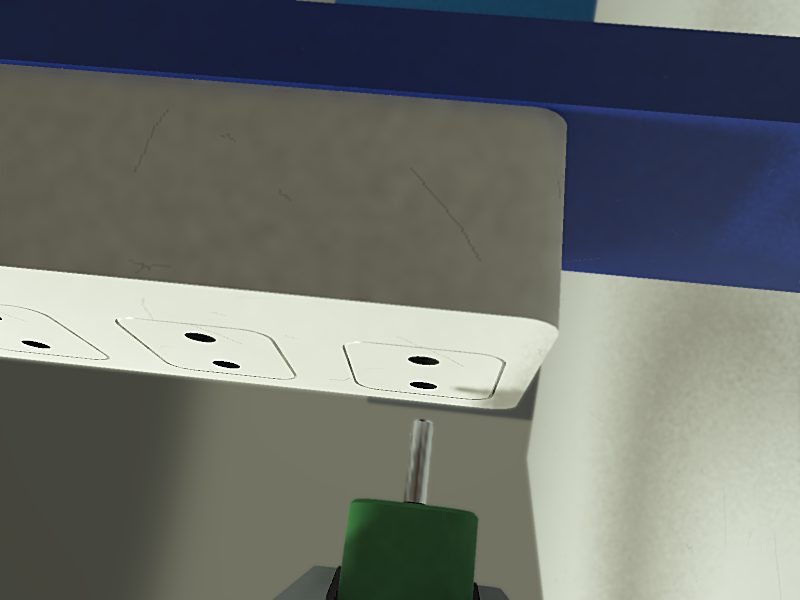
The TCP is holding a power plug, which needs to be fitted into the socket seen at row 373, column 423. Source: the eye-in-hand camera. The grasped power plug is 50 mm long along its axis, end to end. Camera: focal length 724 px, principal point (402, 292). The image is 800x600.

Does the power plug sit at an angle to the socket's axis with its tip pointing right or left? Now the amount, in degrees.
0°

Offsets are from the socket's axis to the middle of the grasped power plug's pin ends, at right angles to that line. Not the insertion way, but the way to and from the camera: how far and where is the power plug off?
18.5 mm too far from the camera

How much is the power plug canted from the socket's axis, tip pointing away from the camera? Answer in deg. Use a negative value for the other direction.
0

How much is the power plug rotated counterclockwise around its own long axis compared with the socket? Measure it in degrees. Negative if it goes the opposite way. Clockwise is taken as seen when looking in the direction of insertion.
-1

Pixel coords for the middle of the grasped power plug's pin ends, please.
(422, 429)

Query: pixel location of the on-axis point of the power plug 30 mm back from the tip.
(406, 580)

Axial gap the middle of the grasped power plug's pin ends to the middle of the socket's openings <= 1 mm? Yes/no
No

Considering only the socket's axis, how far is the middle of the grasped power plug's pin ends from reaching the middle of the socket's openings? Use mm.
7.3 mm

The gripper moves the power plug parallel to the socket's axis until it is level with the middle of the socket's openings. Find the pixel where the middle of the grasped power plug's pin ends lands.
(425, 395)

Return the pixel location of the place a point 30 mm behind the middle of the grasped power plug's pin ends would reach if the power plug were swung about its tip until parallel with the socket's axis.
(406, 580)
